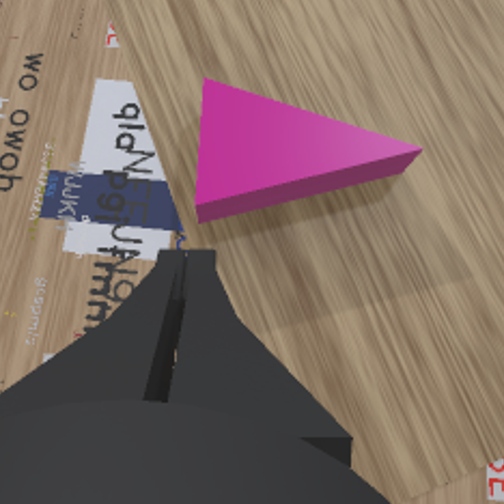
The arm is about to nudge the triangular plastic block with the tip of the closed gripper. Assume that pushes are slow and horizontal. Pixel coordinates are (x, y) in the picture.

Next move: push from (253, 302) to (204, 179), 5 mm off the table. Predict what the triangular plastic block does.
It slides, and turns clockwise by about 25° (seen from above).
